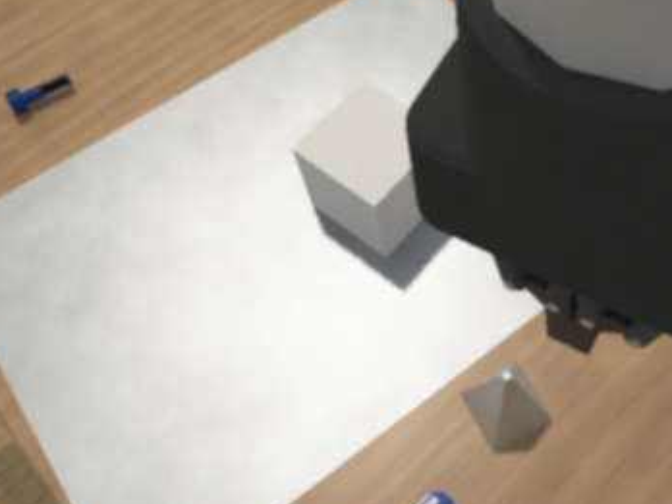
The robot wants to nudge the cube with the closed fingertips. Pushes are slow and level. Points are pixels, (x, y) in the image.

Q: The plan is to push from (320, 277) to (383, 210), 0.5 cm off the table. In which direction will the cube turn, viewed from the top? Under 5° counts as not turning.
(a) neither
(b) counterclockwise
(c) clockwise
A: b
